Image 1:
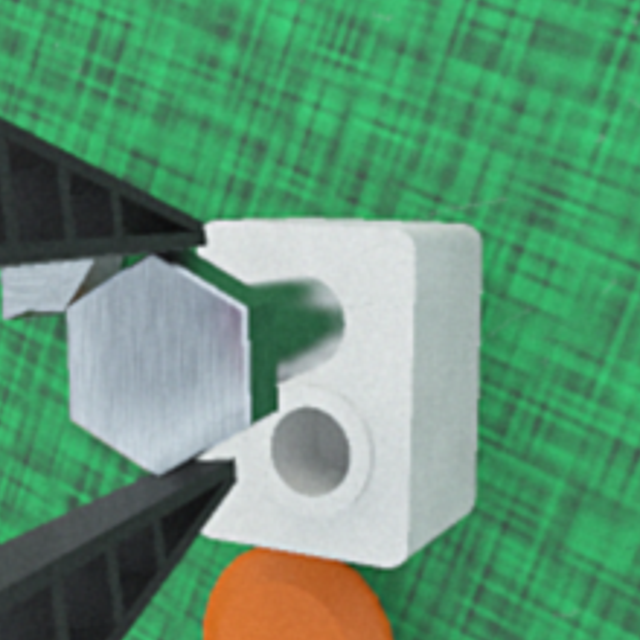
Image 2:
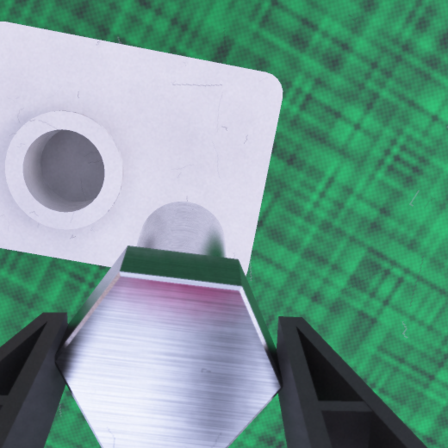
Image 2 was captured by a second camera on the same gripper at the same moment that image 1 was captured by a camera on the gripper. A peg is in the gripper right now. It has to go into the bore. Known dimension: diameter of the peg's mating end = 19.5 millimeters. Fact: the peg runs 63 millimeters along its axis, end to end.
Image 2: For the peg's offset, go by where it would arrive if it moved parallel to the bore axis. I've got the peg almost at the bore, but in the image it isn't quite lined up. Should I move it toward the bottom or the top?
top
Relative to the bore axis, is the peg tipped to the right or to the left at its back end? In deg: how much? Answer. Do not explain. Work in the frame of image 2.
Left, 1°
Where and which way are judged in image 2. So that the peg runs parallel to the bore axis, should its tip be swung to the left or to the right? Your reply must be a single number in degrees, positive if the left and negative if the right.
+1
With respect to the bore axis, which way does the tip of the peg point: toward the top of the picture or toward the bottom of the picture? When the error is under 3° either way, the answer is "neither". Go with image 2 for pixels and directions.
Up
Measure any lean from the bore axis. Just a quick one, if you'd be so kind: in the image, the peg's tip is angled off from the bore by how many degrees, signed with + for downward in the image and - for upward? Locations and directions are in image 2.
-8°
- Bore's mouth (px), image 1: [309, 451]
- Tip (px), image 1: [299, 322]
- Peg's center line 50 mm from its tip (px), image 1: [191, 354]
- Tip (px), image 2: [182, 243]
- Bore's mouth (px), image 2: [63, 171]
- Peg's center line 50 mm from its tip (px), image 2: [172, 337]
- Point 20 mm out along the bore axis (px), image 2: [48, 178]
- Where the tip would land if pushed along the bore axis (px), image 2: [183, 228]
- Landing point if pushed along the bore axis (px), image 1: [348, 312]
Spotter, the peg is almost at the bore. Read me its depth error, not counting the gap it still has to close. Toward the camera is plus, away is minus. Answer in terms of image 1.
+19.7 mm
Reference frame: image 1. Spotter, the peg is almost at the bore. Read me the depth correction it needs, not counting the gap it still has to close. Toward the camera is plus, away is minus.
-19.7 mm
